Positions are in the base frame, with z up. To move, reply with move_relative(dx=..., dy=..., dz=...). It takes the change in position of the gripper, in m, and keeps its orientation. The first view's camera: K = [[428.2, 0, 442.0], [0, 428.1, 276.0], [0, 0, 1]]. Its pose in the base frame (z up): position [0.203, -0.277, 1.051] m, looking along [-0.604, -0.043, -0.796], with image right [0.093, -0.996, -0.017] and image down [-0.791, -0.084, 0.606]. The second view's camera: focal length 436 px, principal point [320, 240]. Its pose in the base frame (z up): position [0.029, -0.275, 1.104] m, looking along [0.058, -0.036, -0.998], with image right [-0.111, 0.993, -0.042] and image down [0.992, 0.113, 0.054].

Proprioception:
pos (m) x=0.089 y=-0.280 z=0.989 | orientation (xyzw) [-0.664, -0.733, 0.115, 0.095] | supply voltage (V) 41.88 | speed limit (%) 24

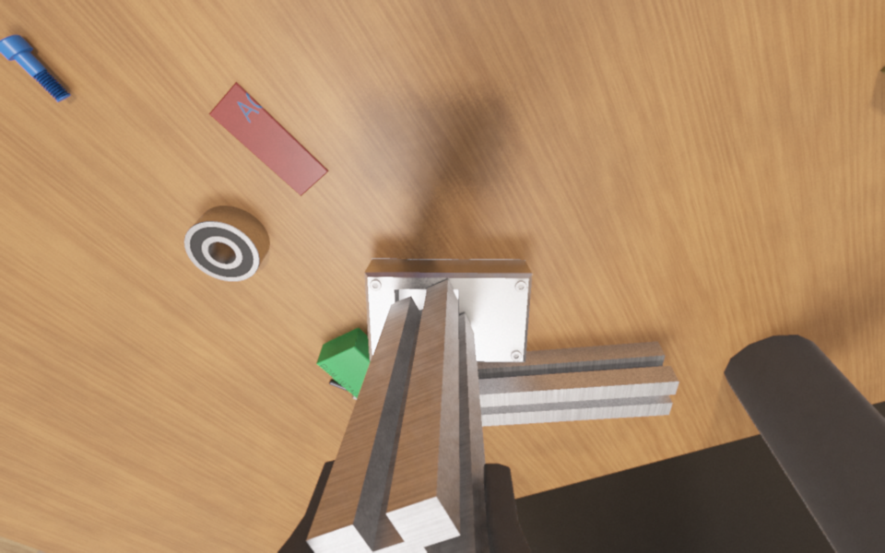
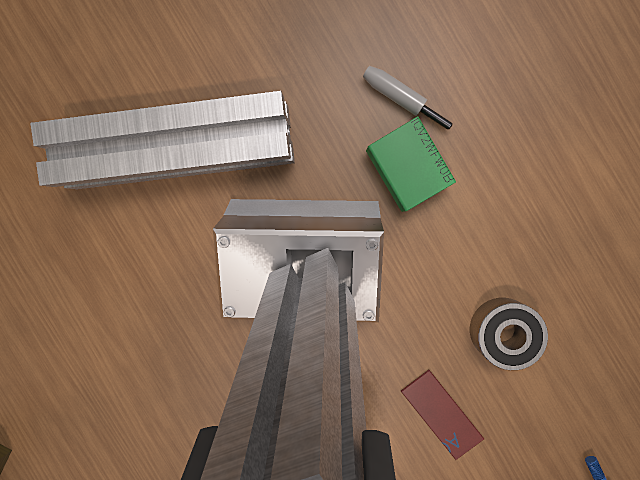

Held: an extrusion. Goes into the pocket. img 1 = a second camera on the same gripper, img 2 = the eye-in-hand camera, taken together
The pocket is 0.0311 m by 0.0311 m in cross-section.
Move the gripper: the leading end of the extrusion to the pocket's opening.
move_relative(dx=-0.003, dy=0.003, dz=-0.002)
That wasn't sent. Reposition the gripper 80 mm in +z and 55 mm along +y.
move_relative(dx=0.000, dy=0.055, dz=0.080)
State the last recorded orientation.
[-0.664, -0.733, 0.115, 0.095]
